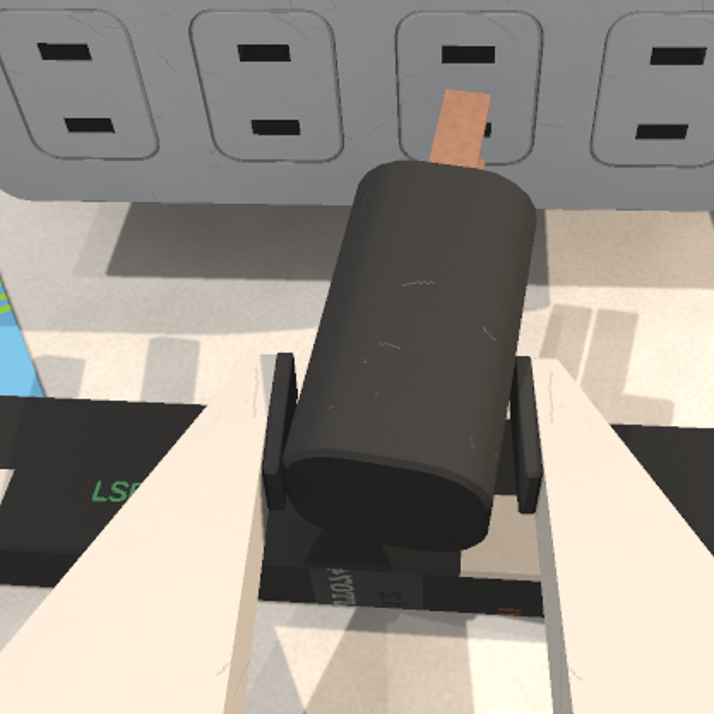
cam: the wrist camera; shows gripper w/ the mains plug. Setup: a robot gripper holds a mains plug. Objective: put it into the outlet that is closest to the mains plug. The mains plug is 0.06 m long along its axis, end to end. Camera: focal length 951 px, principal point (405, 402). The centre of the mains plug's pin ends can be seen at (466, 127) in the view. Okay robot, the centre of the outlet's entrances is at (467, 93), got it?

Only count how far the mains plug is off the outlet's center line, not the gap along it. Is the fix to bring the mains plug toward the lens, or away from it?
Toward the lens, 0.8 mm.

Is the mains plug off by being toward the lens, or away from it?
Away from the lens, 0.8 mm.

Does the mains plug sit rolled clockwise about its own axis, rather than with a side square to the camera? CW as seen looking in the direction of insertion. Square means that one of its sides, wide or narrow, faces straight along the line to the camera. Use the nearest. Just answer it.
no

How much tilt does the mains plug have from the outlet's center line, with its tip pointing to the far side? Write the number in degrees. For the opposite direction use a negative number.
-9

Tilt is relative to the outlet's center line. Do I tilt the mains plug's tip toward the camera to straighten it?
No.

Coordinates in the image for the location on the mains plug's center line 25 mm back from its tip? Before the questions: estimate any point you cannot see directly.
(437, 264)

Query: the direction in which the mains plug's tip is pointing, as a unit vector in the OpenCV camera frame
[0.18, -0.86, 0.47]

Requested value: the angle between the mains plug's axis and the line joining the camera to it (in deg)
45

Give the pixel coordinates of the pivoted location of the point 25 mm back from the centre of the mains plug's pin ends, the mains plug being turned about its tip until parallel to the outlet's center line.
(463, 245)

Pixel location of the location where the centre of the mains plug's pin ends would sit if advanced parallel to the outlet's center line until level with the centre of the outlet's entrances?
(467, 98)

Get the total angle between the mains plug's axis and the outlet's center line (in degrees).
12
